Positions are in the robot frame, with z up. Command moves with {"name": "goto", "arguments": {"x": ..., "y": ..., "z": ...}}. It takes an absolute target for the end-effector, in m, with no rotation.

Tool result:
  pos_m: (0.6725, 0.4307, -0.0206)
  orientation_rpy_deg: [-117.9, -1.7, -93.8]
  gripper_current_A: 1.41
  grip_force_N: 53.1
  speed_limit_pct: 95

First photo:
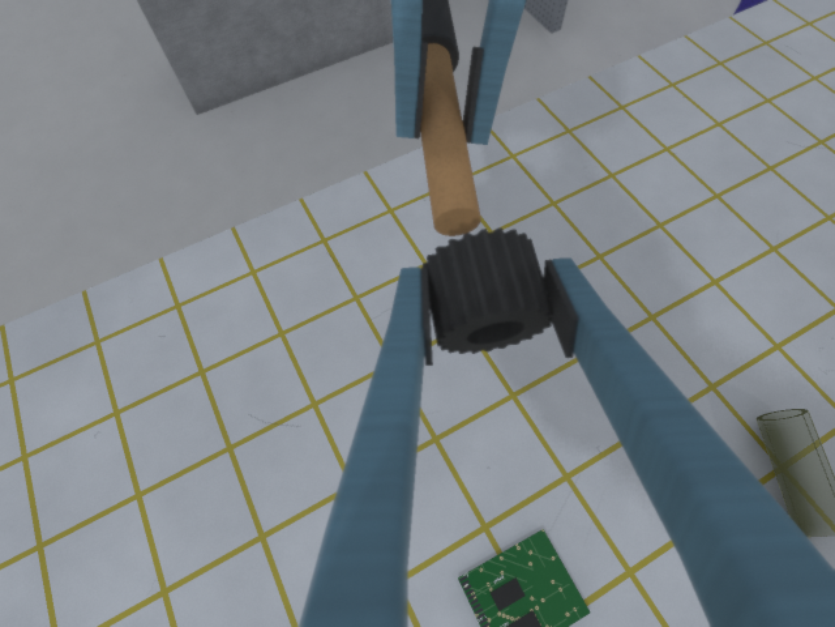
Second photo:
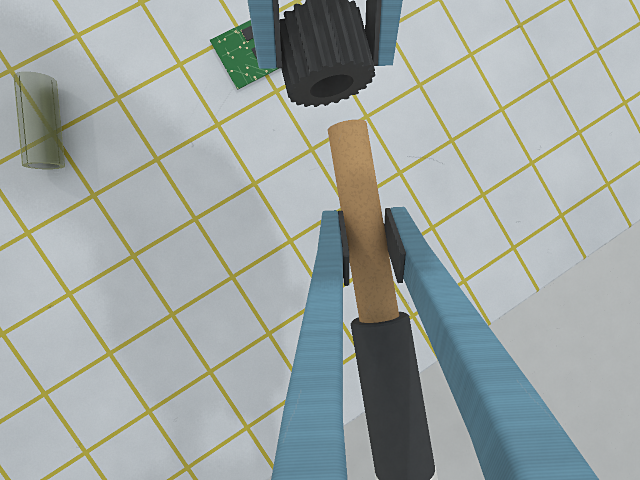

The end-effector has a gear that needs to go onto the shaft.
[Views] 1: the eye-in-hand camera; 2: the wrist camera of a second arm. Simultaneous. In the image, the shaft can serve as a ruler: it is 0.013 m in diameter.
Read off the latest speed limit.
95%
